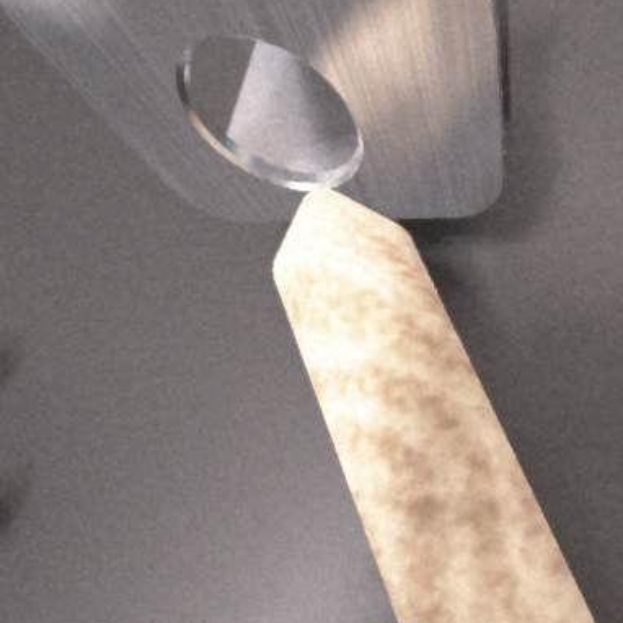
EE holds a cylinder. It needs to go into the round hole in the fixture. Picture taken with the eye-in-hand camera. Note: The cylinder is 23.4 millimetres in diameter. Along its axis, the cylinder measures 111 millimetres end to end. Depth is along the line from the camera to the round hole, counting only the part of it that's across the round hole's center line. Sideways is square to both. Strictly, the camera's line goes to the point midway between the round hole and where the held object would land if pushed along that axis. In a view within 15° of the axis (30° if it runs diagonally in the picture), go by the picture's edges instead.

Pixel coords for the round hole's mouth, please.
[277, 126]

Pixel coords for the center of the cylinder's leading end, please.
[323, 205]

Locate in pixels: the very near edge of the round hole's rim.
[287, 56]

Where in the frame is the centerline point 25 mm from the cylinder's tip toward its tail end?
[371, 318]

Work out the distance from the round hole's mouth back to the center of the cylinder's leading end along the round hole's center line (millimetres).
5.6 mm

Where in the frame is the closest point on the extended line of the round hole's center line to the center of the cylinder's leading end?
[271, 151]

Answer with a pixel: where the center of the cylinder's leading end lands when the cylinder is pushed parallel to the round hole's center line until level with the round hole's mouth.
[327, 182]

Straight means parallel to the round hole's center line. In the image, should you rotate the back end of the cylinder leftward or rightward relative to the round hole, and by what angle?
Leftward, 23°

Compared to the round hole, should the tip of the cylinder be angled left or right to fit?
Right.

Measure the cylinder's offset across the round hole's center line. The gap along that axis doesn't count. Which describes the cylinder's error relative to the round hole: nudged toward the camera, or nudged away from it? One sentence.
It's nudged away from the camera.

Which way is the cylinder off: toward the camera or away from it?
Away from the camera, 7.4 mm.

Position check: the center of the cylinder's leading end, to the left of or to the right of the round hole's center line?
right

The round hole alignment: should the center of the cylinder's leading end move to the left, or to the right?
left
